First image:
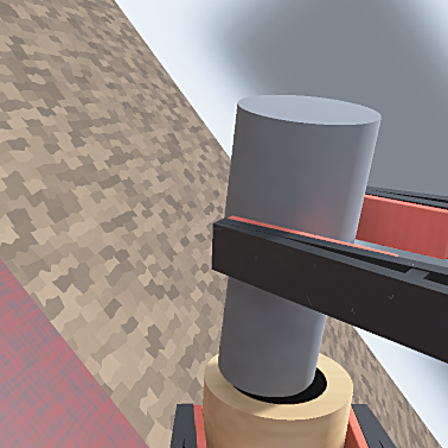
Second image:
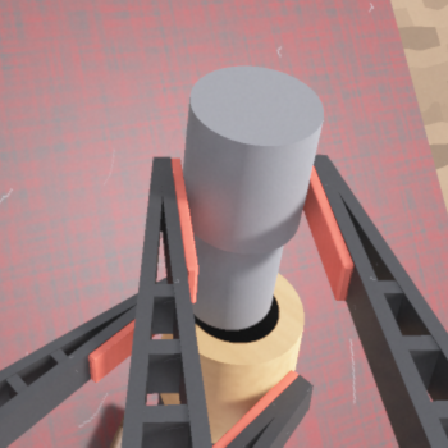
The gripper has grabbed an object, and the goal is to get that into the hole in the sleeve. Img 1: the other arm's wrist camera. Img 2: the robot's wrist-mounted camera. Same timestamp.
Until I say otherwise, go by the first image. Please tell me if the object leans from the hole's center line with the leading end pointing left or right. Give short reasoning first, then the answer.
Leading end at x=265, y=371
30 mm back along its center line: x=293, y=198
If it were straight, that would be at x=281, y=196
The difference has a component of 12.1 px right
At about 6.91 px/mm, that's 12.1 / 6.91 = 1.8 mm
Its back end leans asin(1.8 / 30) = 3° that way, so its leading end points left
Final answer: left
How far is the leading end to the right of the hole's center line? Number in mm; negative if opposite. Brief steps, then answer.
Leading end at x=265, y=371, hole at x=277, y=377
Gap along the axis ≈ 1.1 mm
Pushed straight in, it lands at x=264, y=376
Its miss has a component of 12.9 px left
Scale that way ≈ 6.03 px/mm
Offset = 12.9 / 6.03 = 2.1 mm
Final answer: -2.1
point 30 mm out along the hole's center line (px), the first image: x=295, y=204
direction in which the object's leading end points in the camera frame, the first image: [-0.05, 0.87, 0.49]
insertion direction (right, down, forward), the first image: [0.00, 0.89, 0.46]
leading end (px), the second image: x=225, y=293
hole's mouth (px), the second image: x=233, y=305
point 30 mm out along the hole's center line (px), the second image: x=249, y=173
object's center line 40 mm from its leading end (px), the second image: x=253, y=117
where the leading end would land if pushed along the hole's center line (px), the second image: x=225, y=297
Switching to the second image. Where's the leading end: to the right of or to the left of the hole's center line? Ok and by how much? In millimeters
left, 1.6 mm
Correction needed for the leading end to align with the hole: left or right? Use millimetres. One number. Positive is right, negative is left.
+1.6
